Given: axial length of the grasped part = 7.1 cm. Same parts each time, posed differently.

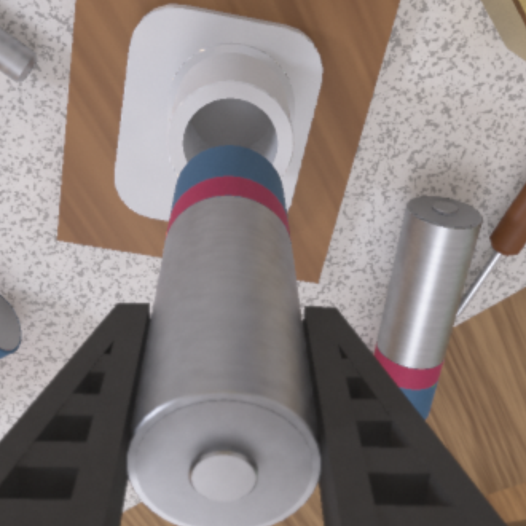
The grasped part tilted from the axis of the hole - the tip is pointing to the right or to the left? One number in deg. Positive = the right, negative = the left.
0

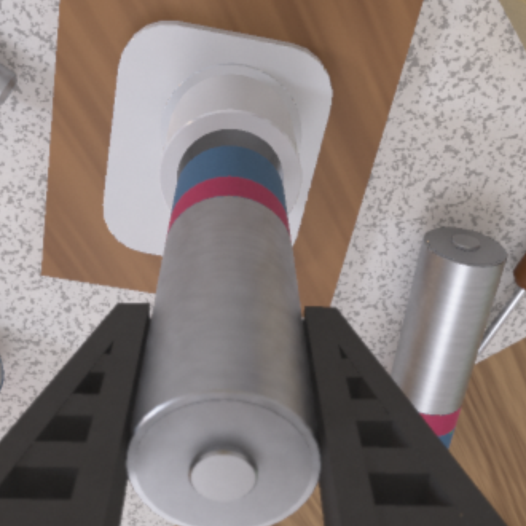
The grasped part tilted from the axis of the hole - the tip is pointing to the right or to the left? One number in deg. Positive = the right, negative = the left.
0

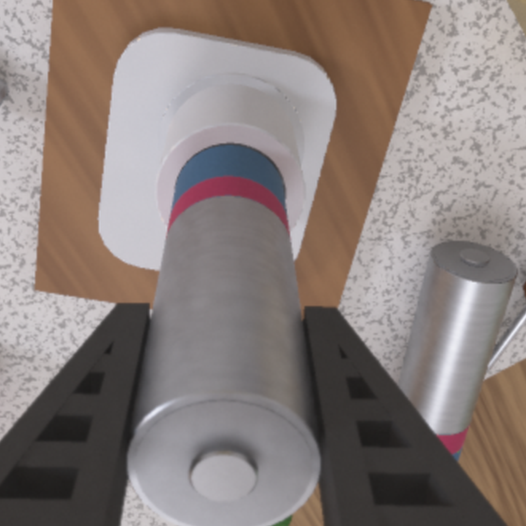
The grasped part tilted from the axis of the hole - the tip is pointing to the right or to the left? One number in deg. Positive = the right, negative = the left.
0

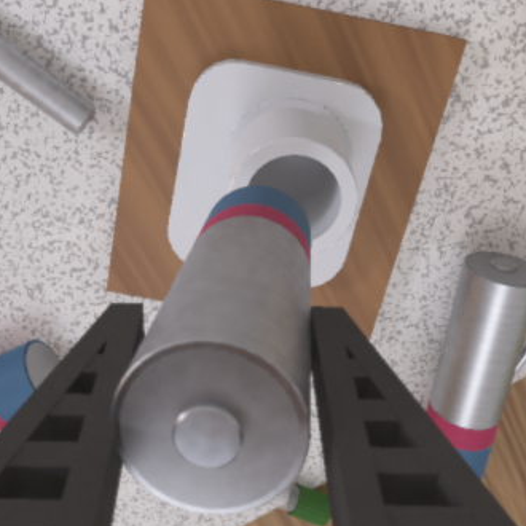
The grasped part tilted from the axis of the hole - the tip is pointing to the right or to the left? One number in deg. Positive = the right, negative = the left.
4
